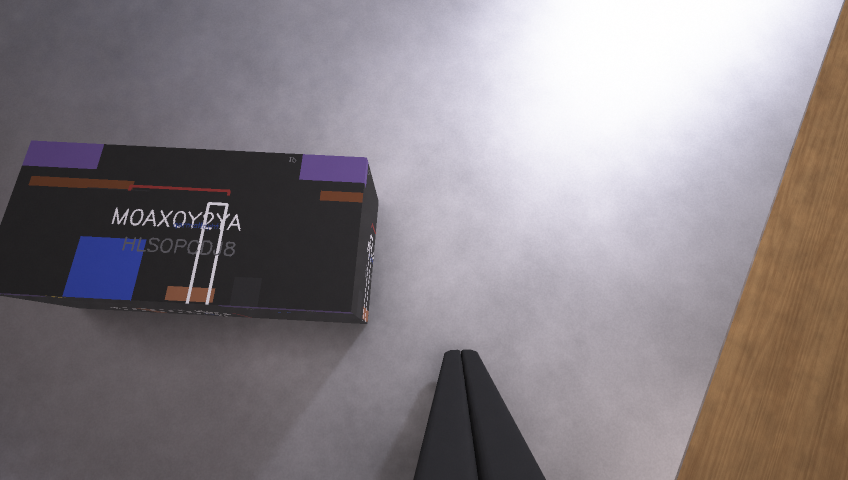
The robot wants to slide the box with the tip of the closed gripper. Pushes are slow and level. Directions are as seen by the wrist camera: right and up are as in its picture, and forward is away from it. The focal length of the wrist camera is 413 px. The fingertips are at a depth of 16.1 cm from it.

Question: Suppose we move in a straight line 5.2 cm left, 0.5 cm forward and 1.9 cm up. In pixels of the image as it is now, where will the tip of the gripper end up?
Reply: (331, 302)

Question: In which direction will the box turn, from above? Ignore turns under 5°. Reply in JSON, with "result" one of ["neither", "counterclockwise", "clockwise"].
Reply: {"result": "neither"}

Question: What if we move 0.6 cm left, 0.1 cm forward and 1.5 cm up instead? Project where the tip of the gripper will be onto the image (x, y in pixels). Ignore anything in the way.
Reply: (445, 314)
